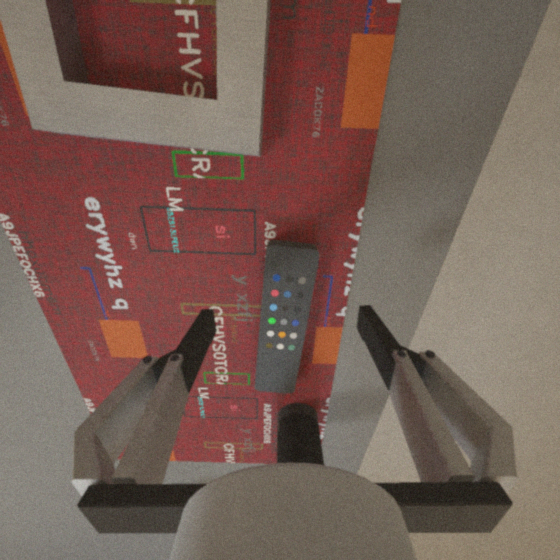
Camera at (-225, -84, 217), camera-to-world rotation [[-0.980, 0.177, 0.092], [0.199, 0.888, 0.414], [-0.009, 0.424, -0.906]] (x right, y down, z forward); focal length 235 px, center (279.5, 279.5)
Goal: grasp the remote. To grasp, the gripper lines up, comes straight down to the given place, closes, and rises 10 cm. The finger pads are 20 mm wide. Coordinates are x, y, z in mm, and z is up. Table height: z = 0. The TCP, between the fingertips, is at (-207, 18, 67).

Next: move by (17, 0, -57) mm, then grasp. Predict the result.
It's held firmly, and lifts cleanly.

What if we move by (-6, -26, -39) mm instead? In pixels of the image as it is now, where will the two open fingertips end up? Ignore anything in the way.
(223, 268) and (349, 265)

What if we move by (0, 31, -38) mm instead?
(235, 323) and (348, 321)
